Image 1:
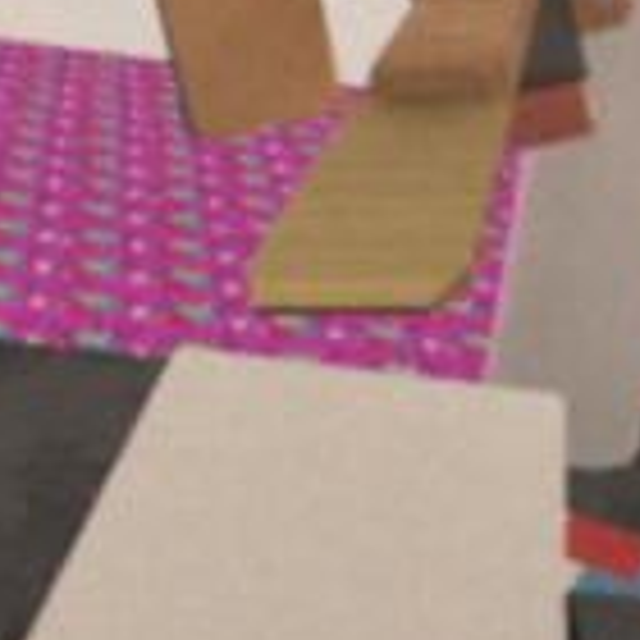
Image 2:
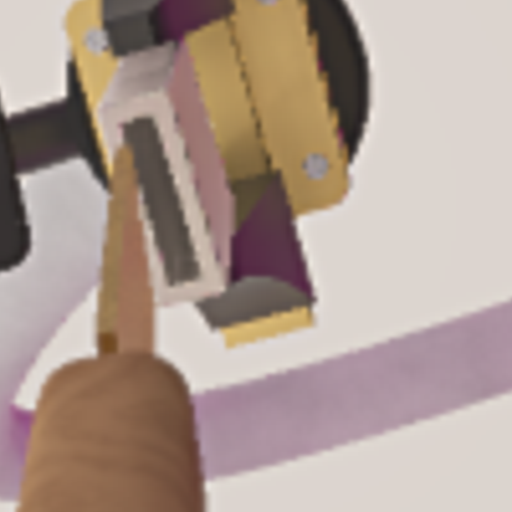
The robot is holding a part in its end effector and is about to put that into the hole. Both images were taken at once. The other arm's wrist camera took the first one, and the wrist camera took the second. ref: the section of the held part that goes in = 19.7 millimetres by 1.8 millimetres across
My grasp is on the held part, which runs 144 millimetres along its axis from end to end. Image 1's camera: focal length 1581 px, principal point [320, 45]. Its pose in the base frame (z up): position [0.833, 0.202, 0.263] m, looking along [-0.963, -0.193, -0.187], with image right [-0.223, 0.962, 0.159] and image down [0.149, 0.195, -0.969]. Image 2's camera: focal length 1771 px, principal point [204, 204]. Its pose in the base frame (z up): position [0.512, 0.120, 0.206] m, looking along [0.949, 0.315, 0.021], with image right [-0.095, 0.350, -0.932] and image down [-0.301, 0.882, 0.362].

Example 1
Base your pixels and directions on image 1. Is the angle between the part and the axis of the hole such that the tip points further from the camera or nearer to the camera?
Nearer

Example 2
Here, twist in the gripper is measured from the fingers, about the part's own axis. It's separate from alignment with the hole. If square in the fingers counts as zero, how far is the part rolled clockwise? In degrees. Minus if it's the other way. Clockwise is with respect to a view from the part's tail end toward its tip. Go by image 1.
-11.8

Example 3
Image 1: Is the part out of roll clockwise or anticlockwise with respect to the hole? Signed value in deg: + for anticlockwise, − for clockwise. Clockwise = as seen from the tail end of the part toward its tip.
-8.3

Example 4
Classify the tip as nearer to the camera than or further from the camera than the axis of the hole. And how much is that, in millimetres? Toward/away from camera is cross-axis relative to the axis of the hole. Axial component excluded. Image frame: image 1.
0.3 mm nearer

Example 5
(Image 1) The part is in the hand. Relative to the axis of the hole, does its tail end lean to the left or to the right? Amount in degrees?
2.9 degrees right

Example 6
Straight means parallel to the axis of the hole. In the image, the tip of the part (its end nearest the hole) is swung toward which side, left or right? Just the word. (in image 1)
left
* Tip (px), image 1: [341, 310]
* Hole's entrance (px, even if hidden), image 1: [362, 429]
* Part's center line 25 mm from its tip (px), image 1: [385, 213]
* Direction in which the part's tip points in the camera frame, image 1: [-0.18, 0.22, -0.96]
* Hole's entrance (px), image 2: [161, 201]
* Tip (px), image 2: [136, 209]
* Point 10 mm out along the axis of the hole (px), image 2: [157, 221]
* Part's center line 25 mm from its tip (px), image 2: [132, 275]
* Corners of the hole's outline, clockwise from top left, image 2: [119, 123], [154, 113], [203, 278], [169, 287]
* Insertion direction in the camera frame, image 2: [0.04, -0.25, 0.97]
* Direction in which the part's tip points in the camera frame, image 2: [-0.02, -0.28, 0.96]
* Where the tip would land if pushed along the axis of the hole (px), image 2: [146, 175]
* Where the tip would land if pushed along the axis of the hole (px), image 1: [310, 411]

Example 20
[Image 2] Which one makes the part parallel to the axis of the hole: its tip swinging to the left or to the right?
Right

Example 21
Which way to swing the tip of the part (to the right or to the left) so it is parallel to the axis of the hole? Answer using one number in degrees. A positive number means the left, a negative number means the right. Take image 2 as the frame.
-3.3

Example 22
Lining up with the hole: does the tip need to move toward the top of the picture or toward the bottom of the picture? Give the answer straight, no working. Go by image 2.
Down
